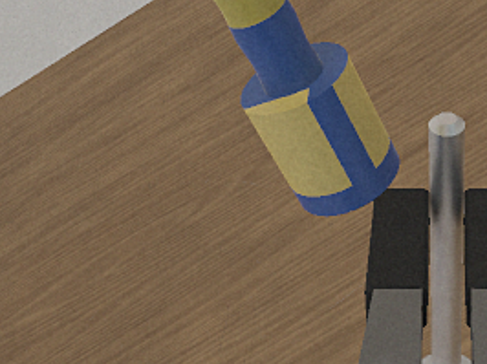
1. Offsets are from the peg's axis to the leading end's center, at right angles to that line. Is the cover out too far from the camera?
No
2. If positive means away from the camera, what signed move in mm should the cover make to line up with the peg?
+18.2 mm
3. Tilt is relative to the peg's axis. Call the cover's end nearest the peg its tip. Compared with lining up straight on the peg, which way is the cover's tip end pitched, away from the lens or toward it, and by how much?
Toward the lens, 5°
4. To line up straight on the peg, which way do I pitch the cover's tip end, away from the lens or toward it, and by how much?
Away from the lens, 5°
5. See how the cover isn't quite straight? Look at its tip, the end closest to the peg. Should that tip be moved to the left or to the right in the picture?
Left
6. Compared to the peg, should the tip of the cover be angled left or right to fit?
Left.
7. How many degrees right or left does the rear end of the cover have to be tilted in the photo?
20° right.
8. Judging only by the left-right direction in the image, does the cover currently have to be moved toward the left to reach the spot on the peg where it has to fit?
No
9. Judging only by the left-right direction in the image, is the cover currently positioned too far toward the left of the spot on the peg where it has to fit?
Yes
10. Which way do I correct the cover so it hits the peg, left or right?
right
